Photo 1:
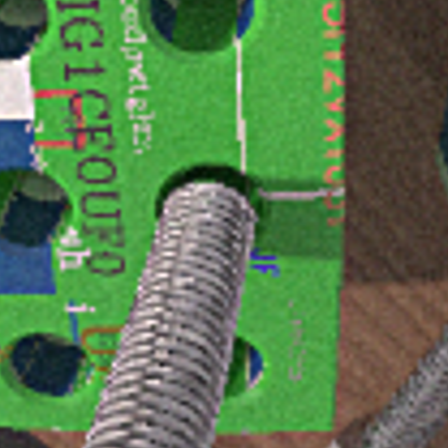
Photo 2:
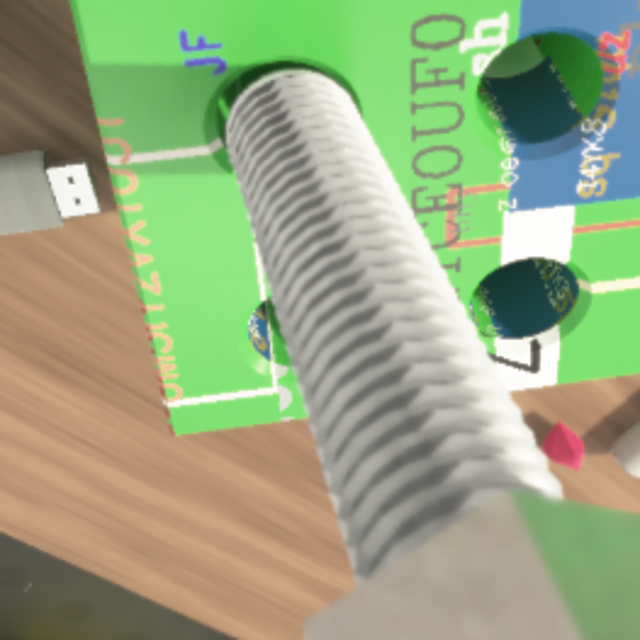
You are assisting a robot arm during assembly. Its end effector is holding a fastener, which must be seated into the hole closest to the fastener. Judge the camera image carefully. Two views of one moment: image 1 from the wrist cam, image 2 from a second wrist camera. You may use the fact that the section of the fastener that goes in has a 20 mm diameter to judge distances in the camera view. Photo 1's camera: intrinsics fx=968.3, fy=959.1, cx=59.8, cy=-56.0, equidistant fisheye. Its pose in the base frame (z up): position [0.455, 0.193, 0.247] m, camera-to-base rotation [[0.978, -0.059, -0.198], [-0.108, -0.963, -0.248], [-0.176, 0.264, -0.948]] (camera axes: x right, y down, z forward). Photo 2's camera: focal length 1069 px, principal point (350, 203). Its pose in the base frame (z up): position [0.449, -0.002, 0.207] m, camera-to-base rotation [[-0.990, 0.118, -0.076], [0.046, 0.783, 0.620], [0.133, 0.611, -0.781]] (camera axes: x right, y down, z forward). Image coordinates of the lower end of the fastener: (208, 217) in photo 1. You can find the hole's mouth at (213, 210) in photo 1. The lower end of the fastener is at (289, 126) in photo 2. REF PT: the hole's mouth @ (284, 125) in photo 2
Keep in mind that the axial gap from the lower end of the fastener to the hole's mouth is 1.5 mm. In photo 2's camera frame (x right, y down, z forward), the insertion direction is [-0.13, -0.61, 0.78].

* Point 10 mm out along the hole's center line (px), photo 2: (289, 164)
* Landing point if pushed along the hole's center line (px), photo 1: (209, 213)
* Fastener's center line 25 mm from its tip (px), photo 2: (325, 213)
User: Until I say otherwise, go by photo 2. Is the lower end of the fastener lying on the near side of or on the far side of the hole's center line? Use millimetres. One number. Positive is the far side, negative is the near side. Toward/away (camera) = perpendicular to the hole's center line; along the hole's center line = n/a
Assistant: -0.8
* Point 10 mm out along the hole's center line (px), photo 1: (211, 235)
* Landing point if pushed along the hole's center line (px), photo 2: (288, 120)
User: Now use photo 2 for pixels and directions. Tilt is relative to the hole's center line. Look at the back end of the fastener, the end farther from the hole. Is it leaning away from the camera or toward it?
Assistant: Toward it
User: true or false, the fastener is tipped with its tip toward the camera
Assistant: false
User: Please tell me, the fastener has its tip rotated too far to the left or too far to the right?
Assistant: Too far to the left.
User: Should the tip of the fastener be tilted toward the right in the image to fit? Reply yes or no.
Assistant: yes
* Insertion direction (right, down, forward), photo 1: [0.18, -0.26, 0.95]
